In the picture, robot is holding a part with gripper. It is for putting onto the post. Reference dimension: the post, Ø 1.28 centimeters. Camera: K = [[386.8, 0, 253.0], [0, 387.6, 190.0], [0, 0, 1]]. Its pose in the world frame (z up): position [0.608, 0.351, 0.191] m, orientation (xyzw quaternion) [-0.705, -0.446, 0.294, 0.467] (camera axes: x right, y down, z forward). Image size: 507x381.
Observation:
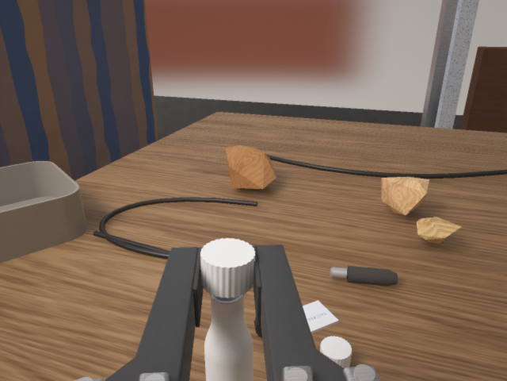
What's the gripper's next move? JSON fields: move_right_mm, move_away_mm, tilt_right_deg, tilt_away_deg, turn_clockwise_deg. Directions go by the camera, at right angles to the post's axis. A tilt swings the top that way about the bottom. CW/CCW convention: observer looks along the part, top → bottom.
{"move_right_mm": -0.3, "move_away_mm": 7.4, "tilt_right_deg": -2, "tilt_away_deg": 0, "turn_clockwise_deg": 0}

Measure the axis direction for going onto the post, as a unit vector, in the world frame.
[0.00, 0.00, -1.00]

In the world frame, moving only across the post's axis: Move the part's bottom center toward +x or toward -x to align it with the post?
-x

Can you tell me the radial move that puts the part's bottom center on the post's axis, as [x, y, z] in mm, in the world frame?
[-7.0, 2.4, 0.0]
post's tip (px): [227, 292]
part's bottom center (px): [227, 280]
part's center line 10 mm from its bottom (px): [228, 256]
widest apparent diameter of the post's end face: 34 px
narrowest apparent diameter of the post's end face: 21 px
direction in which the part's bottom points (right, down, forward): [-0.04, 0.92, 0.39]

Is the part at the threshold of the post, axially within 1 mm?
no
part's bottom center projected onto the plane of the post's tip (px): [228, 305]
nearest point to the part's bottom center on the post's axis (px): [226, 268]
